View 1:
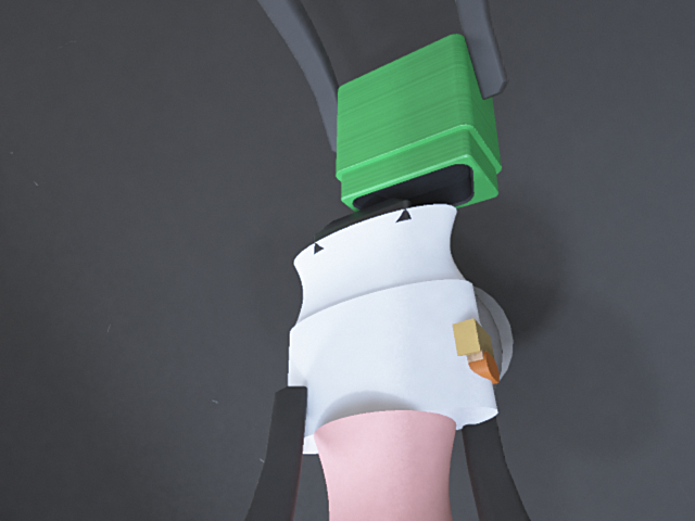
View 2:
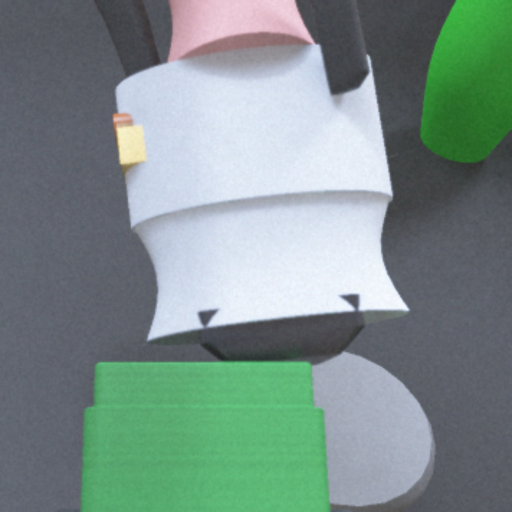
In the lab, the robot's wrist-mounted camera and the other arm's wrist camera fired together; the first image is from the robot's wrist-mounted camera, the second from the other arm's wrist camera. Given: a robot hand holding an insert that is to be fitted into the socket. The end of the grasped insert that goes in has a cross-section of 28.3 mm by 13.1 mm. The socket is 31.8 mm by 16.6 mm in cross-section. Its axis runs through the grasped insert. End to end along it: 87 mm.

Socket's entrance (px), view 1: (419, 198)
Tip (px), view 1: (369, 218)
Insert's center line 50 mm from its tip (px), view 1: (381, 400)
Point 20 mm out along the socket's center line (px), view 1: (422, 268)
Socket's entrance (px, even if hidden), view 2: (201, 377)
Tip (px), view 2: (282, 364)
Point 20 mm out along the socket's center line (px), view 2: (199, 273)
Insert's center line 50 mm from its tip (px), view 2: (246, 109)
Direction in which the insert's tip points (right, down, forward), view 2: [0.10, 0.97, -0.22]
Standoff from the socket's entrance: 2.1 mm
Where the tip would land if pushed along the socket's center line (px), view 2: (283, 376)
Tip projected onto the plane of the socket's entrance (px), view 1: (369, 211)
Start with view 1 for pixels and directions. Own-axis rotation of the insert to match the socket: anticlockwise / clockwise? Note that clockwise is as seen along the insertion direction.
Anticlockwise
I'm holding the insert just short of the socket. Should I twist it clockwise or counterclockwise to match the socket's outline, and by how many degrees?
Counterclockwise, 3 degrees.
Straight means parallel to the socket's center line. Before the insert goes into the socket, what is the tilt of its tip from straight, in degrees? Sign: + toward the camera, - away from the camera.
-7°
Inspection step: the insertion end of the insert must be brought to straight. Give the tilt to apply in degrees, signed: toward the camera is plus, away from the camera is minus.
7°
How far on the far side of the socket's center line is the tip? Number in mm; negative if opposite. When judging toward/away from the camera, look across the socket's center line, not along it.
+5.9
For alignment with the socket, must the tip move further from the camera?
No
